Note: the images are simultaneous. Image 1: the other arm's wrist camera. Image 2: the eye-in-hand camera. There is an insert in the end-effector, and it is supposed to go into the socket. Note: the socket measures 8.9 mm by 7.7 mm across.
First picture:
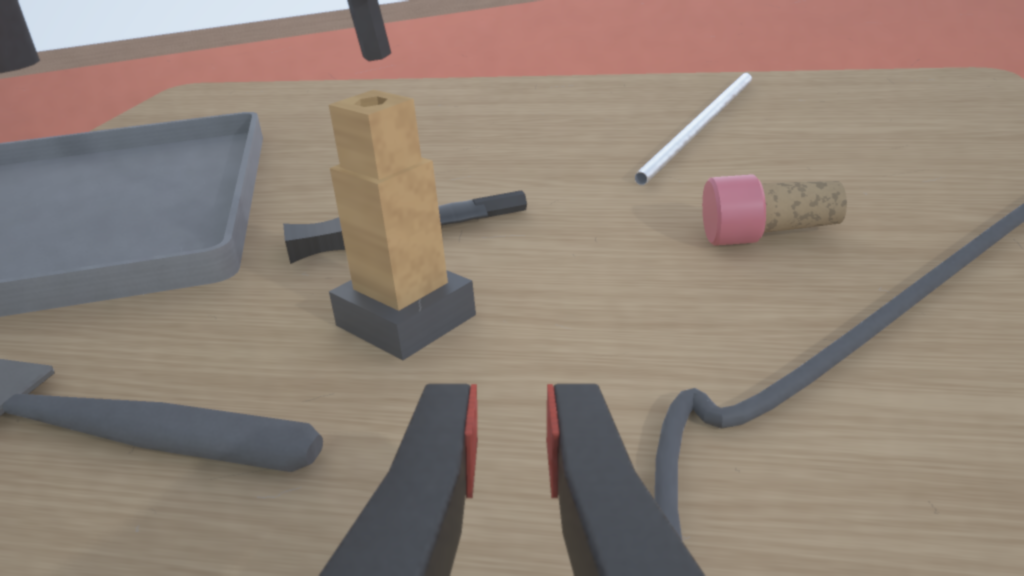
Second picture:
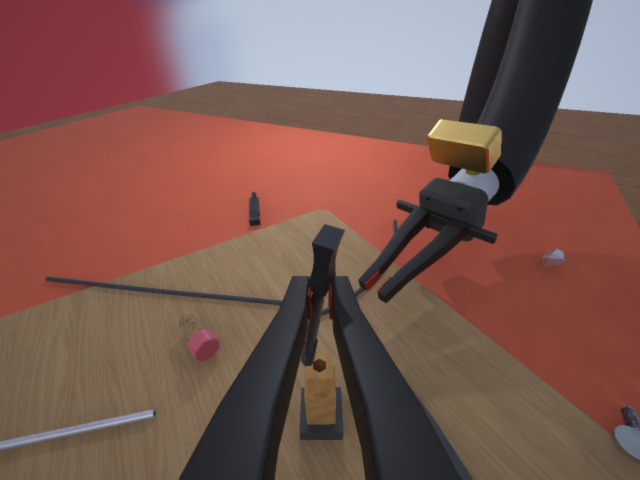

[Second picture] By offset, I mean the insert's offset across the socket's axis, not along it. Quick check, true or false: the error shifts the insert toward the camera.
True
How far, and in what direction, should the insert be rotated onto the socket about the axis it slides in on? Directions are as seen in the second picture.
20 degrees counterclockwise
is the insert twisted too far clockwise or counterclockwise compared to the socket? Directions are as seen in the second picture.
clockwise
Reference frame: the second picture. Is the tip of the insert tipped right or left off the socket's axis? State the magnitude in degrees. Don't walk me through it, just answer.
8° left
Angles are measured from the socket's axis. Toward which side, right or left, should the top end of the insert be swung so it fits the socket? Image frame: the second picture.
left
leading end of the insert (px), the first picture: (377, 56)
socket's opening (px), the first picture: (370, 101)
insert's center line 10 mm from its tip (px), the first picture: (367, 17)
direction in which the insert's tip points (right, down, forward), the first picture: [0.16, 0.79, 0.59]
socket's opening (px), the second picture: (319, 365)
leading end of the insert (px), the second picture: (307, 360)
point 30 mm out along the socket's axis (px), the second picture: (318, 333)
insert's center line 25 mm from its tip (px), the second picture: (312, 333)
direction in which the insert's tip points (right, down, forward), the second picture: [-0.12, 0.80, 0.59]
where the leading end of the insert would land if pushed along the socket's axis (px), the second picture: (308, 370)
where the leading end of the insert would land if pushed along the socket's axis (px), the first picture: (383, 93)
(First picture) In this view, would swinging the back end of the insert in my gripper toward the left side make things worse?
Yes
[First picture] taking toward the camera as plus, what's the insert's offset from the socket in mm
-6.3 mm
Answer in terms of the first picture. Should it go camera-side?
Yes.
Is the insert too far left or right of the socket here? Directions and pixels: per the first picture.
right
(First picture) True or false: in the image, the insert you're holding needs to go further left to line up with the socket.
True
